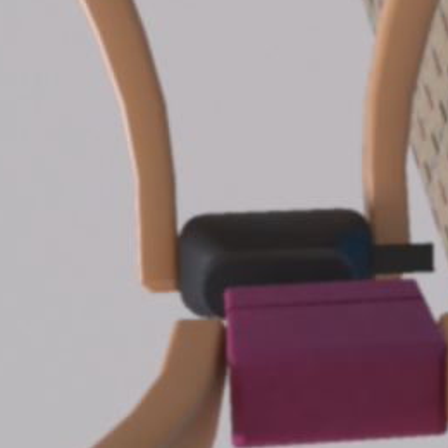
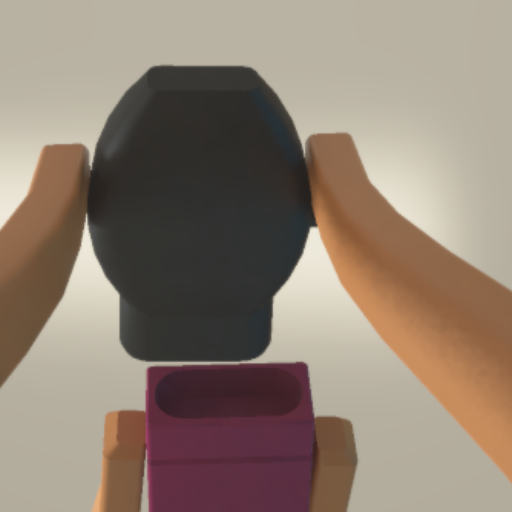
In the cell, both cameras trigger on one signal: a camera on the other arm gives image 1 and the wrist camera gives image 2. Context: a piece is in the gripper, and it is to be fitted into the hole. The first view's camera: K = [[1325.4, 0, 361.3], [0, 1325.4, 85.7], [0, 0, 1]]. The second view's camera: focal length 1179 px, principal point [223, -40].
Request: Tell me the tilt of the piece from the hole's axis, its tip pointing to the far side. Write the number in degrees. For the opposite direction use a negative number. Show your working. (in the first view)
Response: Tip at [279, 289]
30 mm back along its center line: [275, 255]
If it were straight, that would be at [269, 227]
The difference has a component of 28.3 px to the far side
At about 5.93 px/mm, that's 28.3 / 5.93 = 4.8 mm
Its tail end leans asin(4.8 / 30) = 9° that way, so its tip points to the near side
Answer: -9

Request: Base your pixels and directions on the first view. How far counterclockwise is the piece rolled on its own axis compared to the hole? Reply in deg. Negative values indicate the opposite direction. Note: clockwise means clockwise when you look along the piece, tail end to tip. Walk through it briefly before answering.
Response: Across its tip, its midline runs from [204, 292] to [353, 286]
Matched to the hole, that would run from [204, 293] to [353, 286]
So it's rolled about 0°
Answer: 0

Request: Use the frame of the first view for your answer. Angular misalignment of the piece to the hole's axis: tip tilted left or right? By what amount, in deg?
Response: 0°

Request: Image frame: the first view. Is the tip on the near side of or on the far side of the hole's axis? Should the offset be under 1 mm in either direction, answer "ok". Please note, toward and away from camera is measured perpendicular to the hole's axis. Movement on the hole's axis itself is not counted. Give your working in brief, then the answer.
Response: The first view: tip at [279, 289], hole at [322, 324]
The second view: tip at [195, 342], hole at [228, 392]
Let g be the gap along the axis, d the offset away from the first view's camera, and s the offset to the right in the first view
s ≈ -4.8 mm
In the first view it looks 6.1 mm out along the axis: 0.36 g - 0.93 d - 0.03 s = 6.1
In the second view it looks 6.8 mm out along the axis: 0.65 g + 0.76 d - 0.09 s = 6.8
Solving: g = 11.9 mm, d = -1.8 mm
Answer: Near side
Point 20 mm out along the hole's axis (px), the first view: [310, 275]
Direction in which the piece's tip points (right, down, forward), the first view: [0.08, 0.03, -1.00]
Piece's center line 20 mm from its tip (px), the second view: [198, 225]
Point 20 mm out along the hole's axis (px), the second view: [229, 296]
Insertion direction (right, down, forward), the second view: [-0.01, 0.87, 0.49]
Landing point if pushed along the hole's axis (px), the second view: [196, 398]
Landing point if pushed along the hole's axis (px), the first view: [284, 319]

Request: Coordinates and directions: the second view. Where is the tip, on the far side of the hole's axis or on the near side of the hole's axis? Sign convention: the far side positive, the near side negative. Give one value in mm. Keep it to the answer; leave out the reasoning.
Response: -1.1

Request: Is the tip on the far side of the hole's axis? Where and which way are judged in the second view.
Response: No
